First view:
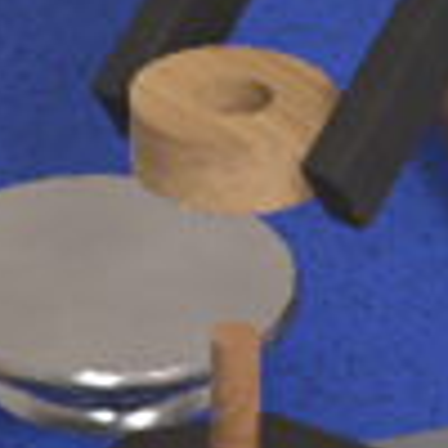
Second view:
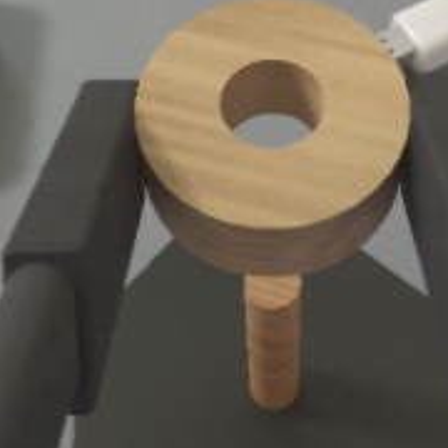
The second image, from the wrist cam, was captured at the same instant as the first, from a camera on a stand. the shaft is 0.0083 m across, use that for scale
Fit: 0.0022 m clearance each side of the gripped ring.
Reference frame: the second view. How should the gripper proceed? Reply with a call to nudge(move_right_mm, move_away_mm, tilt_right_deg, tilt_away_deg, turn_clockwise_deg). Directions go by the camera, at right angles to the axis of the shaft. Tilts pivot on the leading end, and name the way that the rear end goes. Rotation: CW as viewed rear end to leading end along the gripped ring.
nudge(-0.2, -1.0, 0, 0, 0)
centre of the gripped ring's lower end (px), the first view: (233, 162)
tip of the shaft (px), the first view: (235, 334)
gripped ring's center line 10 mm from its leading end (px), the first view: (234, 106)
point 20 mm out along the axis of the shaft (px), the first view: (237, 230)
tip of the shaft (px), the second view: (272, 281)
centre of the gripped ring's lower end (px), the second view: (272, 155)
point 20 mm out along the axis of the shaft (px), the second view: (271, 213)
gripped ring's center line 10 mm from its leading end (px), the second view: (272, 111)
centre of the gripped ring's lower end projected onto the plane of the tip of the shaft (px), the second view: (274, 274)
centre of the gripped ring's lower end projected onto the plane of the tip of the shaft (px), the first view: (230, 336)
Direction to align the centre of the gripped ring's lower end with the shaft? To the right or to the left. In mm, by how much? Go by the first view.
right, 0.8 mm
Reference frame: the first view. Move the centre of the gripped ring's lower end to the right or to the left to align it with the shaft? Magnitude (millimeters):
right, 0.8 mm
